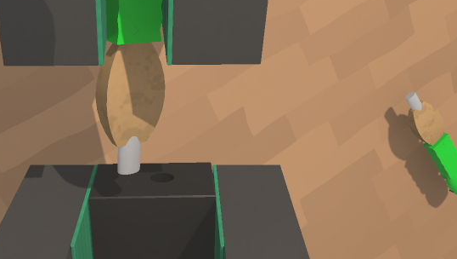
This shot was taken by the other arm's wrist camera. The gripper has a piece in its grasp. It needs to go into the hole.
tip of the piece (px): (128, 170)
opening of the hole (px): (162, 177)
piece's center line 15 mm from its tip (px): (131, 77)
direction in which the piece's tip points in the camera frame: [-0.05, 0.97, 0.23]
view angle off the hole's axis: 57.1°
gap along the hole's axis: 6.5 mm
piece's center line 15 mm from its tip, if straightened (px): (124, 81)
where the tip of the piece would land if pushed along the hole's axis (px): (130, 205)
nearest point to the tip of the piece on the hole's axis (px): (161, 145)
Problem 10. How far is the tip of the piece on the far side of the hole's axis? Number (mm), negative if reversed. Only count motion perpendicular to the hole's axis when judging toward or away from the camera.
-7.6
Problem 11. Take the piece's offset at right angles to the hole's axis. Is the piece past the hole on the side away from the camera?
No
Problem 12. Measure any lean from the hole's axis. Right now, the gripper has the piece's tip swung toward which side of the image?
Left
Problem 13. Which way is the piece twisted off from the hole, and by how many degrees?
Counterclockwise, 34.0°
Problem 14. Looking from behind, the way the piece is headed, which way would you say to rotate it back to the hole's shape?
Clockwise.
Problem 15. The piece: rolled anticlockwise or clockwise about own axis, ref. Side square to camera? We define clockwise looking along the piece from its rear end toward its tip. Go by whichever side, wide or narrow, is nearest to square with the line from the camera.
anticlockwise
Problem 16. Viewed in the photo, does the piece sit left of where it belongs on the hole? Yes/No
Yes
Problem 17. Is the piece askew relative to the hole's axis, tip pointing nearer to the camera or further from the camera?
nearer
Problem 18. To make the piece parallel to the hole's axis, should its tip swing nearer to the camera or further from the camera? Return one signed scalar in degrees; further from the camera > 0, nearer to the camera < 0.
6.9
